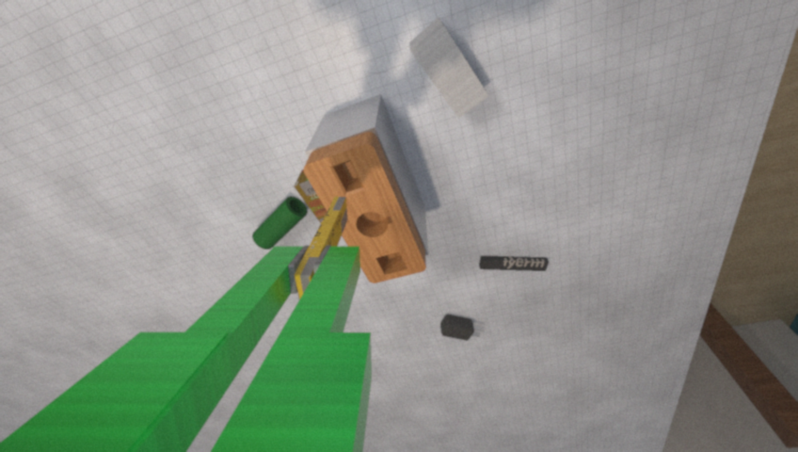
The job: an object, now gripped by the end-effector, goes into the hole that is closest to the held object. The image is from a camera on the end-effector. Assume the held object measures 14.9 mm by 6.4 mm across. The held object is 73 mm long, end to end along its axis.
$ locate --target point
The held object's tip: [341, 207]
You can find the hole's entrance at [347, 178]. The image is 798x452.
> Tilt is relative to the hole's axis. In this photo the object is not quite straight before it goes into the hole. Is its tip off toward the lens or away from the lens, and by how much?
Away from the lens, 6°
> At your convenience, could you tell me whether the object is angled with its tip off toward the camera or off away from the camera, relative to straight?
Away
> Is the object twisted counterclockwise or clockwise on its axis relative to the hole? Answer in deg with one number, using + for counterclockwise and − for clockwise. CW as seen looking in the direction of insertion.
-20
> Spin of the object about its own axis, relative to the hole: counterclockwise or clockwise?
Clockwise
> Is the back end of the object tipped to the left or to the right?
left
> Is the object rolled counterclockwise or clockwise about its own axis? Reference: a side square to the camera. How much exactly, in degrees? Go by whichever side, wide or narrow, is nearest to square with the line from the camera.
Counterclockwise, 26 degrees
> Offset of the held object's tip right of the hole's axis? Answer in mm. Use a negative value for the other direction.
0.8
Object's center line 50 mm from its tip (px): [319, 257]
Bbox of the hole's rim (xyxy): [332, 162, 362, 193]
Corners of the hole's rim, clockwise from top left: [332, 168], [349, 162], [362, 188], [346, 193]
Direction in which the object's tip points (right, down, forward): [0.07, -0.50, 0.86]
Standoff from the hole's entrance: 34.0 mm
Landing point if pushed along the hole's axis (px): [349, 178]
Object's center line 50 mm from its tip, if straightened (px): [325, 268]
